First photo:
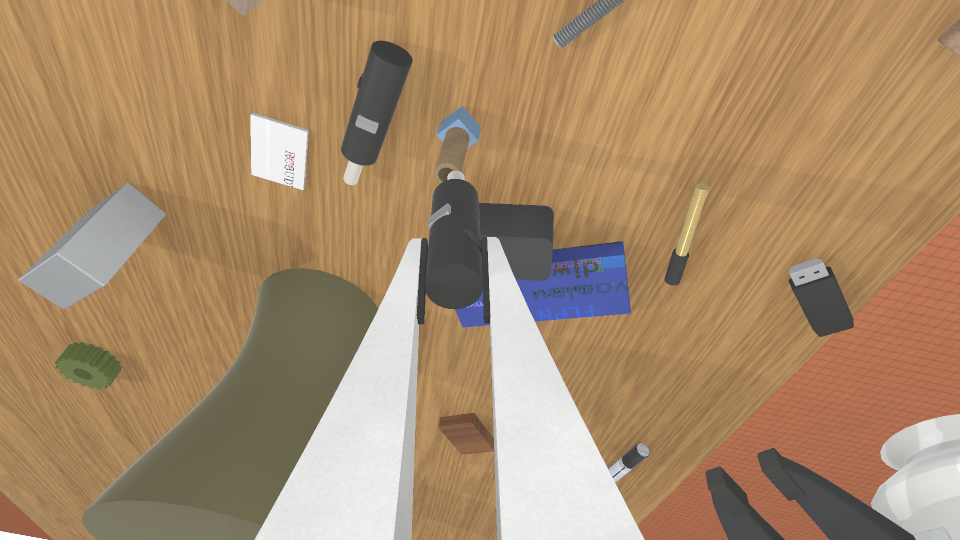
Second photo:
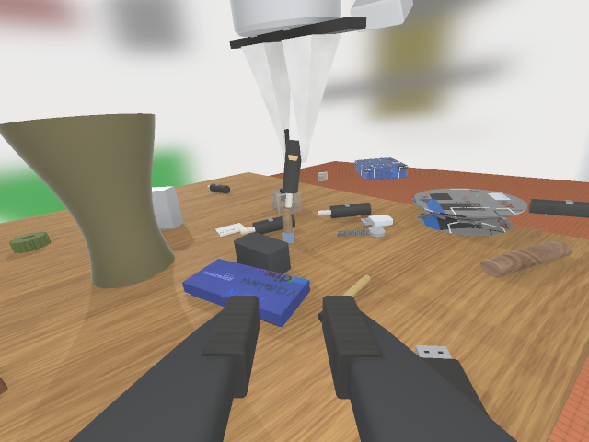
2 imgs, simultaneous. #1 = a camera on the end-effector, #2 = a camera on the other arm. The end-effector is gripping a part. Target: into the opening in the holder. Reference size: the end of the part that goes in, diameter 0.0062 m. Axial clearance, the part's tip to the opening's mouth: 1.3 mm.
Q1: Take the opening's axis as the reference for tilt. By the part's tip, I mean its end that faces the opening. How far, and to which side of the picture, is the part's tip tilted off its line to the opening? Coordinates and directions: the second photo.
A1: 10.7° to the left

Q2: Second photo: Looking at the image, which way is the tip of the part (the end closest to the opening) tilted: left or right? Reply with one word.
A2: left

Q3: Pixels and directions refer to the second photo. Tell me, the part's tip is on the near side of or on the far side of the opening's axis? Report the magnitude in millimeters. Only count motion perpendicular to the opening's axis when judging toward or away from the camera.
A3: near side, 2 mm

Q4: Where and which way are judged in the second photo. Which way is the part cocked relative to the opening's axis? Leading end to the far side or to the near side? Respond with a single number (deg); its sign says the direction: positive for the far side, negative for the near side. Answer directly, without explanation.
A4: 0.9

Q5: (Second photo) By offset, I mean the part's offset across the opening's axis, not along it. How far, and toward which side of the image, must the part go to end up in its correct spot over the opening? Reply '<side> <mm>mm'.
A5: left 3mm

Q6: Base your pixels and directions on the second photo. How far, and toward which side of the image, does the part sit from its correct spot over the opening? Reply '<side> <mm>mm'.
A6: right 3mm
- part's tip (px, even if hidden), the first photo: (456, 177)
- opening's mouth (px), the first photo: (446, 175)
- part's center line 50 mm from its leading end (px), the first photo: (454, 259)
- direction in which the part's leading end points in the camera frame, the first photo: [-0.03, -0.60, 0.80]
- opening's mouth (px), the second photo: (285, 207)
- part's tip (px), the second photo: (288, 206)
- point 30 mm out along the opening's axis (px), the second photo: (282, 177)
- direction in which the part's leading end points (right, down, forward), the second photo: [-0.09, 0.92, 0.38]
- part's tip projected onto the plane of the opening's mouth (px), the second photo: (288, 208)
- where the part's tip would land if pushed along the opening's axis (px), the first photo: (456, 175)

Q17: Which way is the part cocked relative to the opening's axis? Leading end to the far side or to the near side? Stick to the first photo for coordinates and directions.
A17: far side

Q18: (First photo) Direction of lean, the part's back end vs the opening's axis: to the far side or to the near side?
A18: near side
